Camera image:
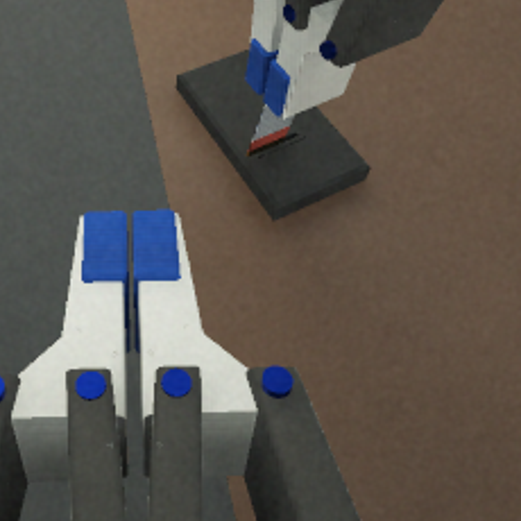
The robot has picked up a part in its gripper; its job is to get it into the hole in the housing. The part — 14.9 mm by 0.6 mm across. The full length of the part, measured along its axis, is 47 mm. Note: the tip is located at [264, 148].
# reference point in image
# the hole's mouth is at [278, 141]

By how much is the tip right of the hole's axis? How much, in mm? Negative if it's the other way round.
-4

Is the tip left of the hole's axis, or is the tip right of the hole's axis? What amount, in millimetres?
Left, 4 mm

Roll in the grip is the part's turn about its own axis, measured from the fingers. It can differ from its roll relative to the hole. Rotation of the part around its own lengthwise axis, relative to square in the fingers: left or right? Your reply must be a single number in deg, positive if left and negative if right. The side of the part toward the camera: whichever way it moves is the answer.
0.0

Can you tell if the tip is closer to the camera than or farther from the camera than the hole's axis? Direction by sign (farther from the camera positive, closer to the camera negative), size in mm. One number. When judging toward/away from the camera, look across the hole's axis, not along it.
-5

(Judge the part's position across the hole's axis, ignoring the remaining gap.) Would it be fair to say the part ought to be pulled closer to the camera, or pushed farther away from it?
pushed

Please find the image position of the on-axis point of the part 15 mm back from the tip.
[274, 124]

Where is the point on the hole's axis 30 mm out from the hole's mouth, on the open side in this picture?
[293, 81]

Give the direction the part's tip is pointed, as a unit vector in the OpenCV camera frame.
[-0.05, 0.52, 0.85]

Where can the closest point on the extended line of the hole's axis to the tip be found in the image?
[278, 141]

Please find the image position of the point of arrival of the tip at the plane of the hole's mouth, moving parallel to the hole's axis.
[264, 149]

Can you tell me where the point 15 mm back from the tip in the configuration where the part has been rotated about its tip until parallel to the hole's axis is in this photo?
[270, 120]
